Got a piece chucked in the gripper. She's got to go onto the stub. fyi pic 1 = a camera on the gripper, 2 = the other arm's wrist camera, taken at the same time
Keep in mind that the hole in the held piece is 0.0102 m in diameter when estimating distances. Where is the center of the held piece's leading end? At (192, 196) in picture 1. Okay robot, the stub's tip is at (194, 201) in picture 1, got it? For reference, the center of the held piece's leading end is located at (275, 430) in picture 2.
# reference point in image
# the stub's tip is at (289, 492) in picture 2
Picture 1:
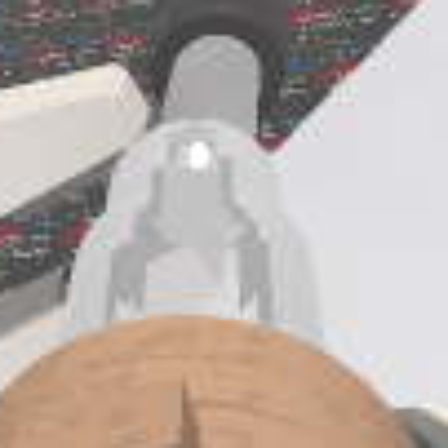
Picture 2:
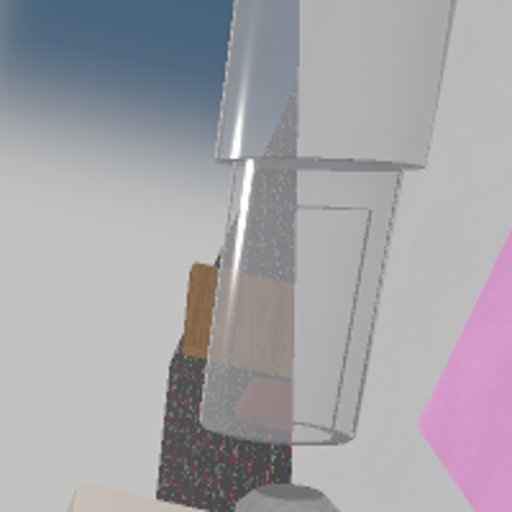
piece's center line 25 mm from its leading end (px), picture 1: (190, 292)
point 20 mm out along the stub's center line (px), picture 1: (183, 266)
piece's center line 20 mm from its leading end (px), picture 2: (310, 205)
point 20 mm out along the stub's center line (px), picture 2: (316, 273)
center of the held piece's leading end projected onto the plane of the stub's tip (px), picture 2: (268, 489)
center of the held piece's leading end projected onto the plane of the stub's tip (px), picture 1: (195, 180)
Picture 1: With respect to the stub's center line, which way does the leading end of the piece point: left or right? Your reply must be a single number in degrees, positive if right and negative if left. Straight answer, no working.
-2
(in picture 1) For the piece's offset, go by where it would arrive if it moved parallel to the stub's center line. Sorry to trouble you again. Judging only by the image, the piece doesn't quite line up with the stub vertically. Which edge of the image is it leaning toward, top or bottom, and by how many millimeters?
Top, 2.0 mm
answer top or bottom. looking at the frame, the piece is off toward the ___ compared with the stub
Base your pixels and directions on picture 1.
top
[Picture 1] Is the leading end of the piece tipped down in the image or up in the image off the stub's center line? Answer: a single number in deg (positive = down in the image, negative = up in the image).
-2
